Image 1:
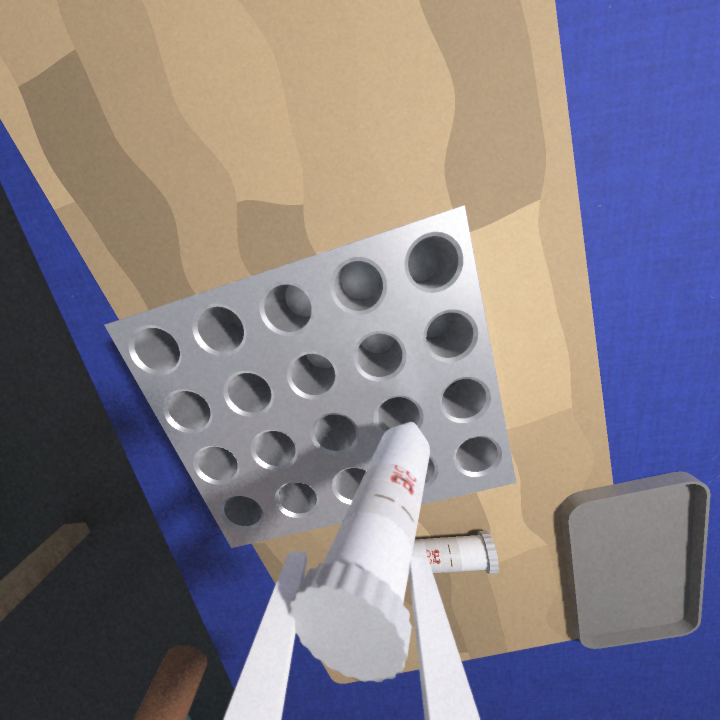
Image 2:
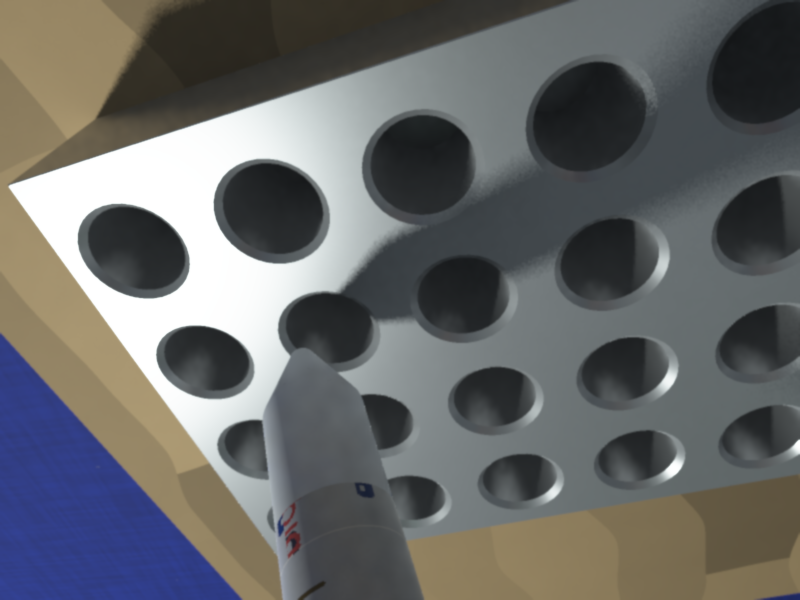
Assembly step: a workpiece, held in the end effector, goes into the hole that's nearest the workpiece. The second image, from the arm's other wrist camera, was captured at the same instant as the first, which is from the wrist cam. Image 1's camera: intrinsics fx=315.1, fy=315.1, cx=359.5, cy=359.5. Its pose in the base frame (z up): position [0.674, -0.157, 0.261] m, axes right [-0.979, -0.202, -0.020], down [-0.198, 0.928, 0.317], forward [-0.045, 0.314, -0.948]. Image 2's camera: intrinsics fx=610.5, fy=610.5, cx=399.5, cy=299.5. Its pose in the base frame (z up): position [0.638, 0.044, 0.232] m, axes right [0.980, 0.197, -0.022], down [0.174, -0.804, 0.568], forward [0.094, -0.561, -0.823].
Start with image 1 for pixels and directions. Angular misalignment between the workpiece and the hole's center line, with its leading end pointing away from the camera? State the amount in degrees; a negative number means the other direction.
5.0
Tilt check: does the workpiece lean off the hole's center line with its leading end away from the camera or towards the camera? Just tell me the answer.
Away
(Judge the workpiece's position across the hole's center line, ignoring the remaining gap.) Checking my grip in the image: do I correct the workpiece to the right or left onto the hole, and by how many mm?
Left, 6 mm
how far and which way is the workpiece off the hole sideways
6 mm right
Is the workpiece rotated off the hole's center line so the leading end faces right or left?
Right
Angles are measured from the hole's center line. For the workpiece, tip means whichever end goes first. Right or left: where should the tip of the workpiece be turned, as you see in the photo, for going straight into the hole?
left
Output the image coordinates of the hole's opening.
x=398, y=418
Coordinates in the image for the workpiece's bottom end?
x=411, y=427
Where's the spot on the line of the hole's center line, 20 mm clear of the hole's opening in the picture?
x=401, y=436
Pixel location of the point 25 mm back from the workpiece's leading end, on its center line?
x=403, y=450
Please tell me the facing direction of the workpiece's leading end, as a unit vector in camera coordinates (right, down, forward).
[0.30, -0.28, 0.91]
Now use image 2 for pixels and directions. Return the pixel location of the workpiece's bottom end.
x=301, y=356
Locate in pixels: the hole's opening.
x=329, y=333
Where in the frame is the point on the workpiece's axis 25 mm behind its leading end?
x=315, y=420
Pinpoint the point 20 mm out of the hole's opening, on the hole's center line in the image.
x=320, y=379
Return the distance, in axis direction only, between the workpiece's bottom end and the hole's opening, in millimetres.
10
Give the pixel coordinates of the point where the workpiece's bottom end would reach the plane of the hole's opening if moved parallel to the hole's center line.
x=307, y=333
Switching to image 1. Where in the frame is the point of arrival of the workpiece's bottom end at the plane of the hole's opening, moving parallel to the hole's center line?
x=409, y=418
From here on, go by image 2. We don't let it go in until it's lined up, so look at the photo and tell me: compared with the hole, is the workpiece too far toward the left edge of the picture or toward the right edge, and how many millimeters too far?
Toward the left edge, 6 mm
